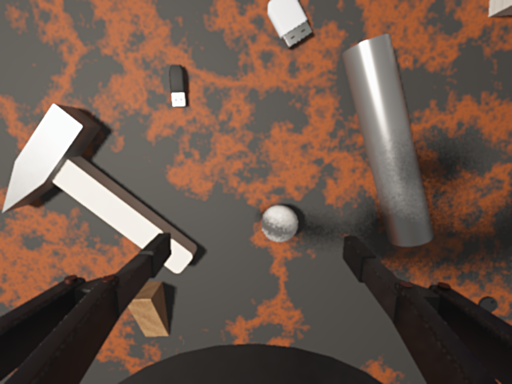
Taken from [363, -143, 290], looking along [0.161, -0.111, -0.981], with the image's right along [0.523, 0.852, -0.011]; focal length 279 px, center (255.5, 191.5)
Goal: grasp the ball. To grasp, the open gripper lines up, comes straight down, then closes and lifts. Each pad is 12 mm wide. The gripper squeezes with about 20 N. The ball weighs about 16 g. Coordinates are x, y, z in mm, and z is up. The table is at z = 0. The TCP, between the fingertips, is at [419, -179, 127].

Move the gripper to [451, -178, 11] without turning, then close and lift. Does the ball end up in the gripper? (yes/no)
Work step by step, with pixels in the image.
Open fingertips: [223, 226] and [324, 227]
Their height above the table: 11 mm
Way in: clear.
The fingers overlap it by 26 mm from their tips.
Width at the pads: 36 mm
Once gripped, the pads press on it head-on.
Weight: about 16 g
Center of mass: [279, 223], 6 mm horizontally from the middle of where it's gripped
The pads can hold that.
Answer: yes

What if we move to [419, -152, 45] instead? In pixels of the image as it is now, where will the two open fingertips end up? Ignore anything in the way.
[224, 194] and [342, 196]

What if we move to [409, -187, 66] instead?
[178, 211] and [305, 213]

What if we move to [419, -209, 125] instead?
[133, 266] and [298, 269]

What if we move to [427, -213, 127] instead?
[134, 280] and [300, 283]
